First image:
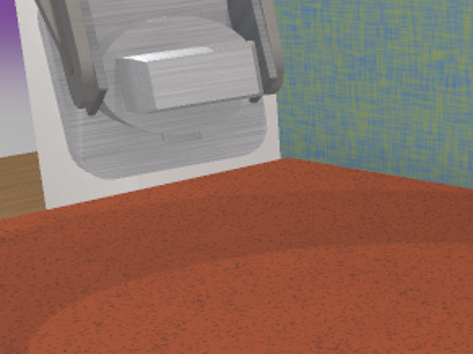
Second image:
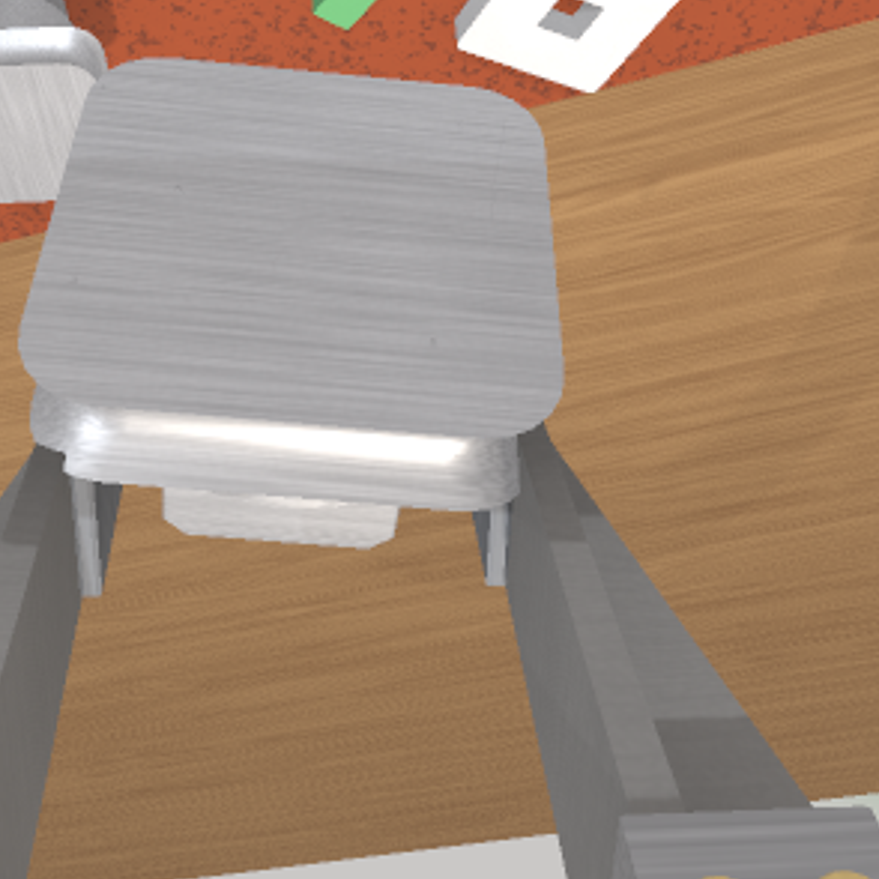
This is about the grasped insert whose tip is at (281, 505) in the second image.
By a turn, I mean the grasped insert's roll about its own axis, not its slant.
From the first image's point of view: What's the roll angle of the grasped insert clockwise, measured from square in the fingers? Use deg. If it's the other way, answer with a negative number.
-5
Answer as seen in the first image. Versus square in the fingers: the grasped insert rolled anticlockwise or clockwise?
anticlockwise
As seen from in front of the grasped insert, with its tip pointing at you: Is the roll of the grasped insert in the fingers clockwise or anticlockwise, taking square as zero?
anticlockwise
